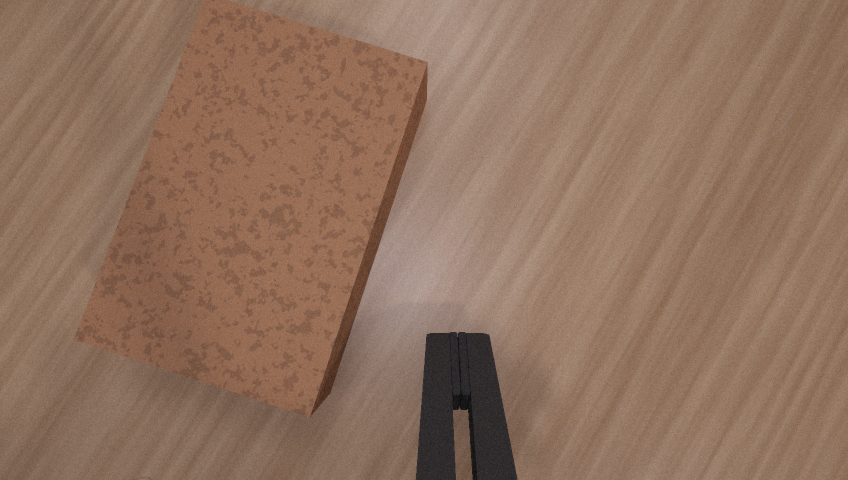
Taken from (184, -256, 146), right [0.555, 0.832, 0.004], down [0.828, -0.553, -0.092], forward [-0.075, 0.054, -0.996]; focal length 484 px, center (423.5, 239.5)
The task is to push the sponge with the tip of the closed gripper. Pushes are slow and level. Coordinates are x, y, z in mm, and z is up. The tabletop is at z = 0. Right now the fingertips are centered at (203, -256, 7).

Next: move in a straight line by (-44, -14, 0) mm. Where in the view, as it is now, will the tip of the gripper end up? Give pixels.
(330, 240)

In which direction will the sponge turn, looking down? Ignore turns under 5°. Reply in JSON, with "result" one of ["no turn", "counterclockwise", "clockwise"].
{"result": "no turn"}
